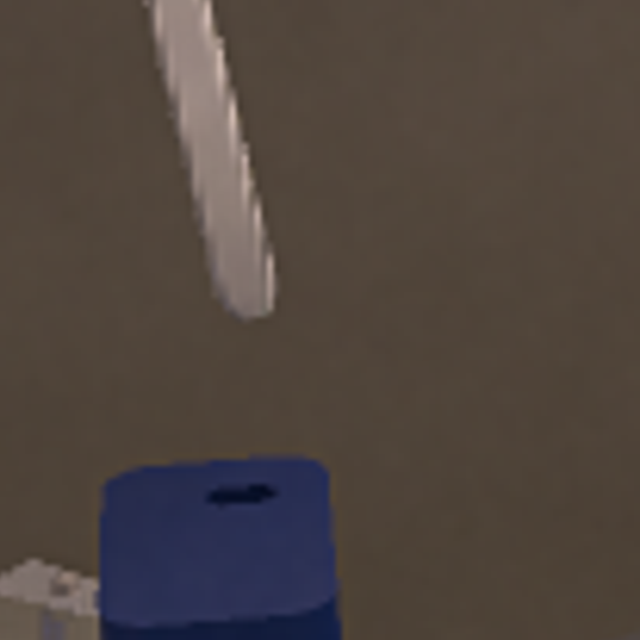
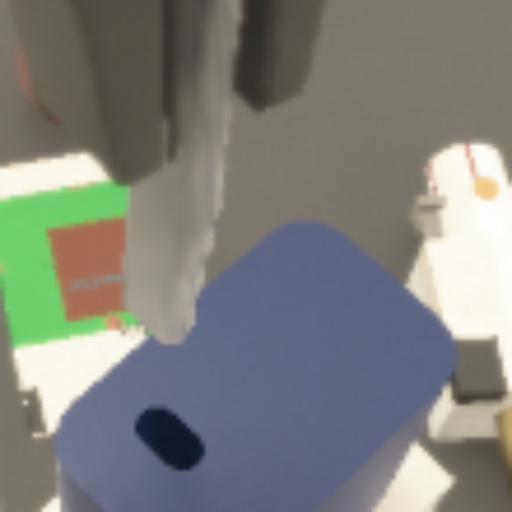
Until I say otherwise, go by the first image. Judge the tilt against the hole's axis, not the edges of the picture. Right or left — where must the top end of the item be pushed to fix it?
It must be pushed to the right.
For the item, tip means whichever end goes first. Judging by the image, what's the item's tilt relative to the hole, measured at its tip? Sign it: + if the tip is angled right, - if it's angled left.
8.4°
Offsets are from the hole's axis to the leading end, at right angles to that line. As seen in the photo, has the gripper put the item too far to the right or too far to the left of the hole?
It has put it too far to the right.
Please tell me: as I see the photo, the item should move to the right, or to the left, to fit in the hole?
To the left
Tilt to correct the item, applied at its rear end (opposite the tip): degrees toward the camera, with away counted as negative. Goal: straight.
8.1°
